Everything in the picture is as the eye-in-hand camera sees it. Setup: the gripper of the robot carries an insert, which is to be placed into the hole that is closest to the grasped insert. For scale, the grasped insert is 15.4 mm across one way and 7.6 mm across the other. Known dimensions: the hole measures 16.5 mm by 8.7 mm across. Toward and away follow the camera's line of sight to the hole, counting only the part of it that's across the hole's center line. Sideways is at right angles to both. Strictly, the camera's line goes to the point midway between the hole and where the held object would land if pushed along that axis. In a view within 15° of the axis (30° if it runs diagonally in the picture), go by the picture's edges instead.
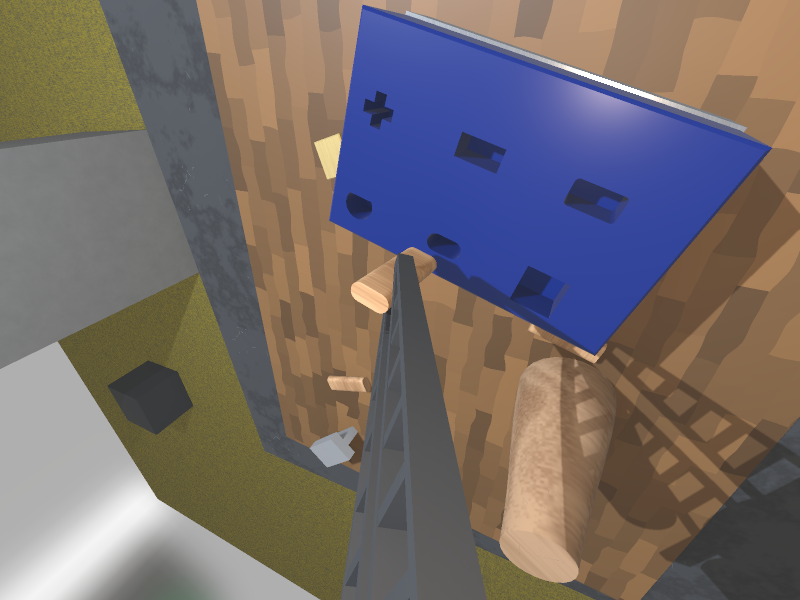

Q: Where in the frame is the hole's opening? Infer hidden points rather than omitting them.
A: (443, 246)
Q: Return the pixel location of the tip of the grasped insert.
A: (420, 259)
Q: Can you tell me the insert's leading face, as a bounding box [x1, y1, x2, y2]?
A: [405, 247, 436, 272]
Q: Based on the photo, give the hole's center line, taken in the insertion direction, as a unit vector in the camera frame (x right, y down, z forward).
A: [0.45, -0.47, 0.76]
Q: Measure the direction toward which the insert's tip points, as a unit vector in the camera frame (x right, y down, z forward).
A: [0.46, -0.39, 0.80]
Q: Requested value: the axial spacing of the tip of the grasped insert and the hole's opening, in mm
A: 12.4 mm
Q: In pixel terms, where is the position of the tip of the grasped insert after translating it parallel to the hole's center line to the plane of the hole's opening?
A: (431, 249)
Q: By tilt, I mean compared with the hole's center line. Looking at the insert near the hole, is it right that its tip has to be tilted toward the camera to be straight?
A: Yes
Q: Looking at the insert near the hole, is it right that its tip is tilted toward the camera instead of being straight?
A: No
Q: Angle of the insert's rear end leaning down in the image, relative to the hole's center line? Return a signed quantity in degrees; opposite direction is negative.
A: -4
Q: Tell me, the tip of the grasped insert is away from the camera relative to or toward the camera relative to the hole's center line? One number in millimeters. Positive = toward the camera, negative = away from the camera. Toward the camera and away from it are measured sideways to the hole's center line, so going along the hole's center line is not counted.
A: -5.4
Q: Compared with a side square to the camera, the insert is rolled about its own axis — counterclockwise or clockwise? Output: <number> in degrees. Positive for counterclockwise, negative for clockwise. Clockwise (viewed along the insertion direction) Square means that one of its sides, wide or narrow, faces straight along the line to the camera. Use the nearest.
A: 29
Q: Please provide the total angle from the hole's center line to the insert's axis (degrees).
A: 5°
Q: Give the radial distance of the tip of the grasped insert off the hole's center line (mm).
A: 6.1 mm
